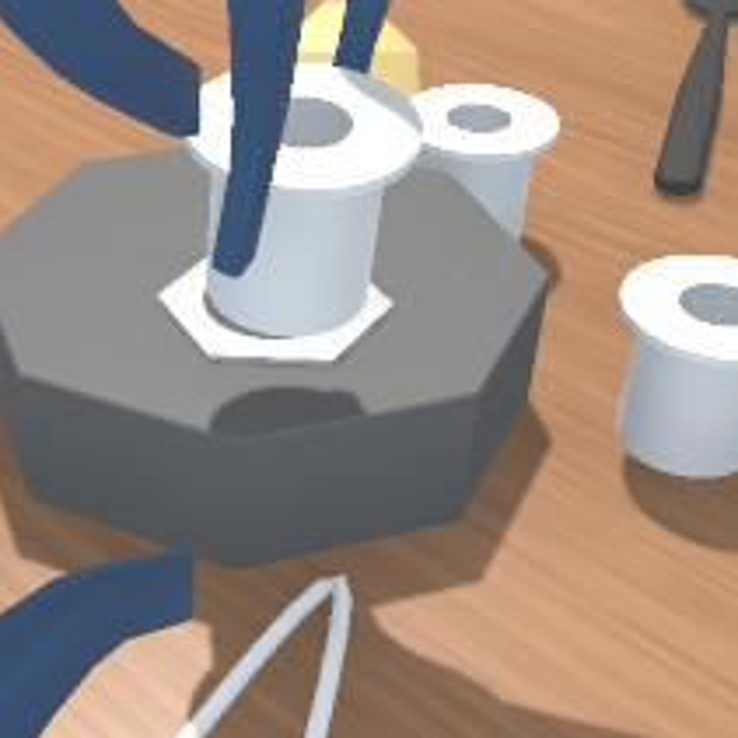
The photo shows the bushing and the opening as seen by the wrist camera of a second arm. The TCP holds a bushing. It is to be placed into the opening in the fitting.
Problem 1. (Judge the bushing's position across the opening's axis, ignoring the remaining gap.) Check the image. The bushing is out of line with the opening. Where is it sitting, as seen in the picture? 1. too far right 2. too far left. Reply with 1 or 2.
1
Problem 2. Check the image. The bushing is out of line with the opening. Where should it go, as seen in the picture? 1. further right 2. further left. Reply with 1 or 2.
2
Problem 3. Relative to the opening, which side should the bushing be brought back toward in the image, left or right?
Left
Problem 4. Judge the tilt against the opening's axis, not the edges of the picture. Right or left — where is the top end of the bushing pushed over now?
It is pushed over to the right.
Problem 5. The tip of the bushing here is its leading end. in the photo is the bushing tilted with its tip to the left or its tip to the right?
left
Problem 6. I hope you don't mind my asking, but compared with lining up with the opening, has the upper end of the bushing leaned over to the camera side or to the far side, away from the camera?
Camera side
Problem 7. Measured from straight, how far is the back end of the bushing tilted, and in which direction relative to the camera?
5°, toward the camera
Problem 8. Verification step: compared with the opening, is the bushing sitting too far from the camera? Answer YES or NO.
NO
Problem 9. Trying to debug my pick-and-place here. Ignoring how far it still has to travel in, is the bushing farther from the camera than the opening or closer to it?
Closer
